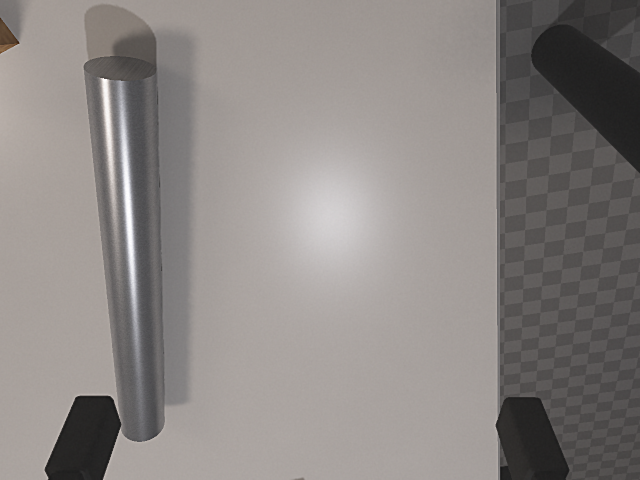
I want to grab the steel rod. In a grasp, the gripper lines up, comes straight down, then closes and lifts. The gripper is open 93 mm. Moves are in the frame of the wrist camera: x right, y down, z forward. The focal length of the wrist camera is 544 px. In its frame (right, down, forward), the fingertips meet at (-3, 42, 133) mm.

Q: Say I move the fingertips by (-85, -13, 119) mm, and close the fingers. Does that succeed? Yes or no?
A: No
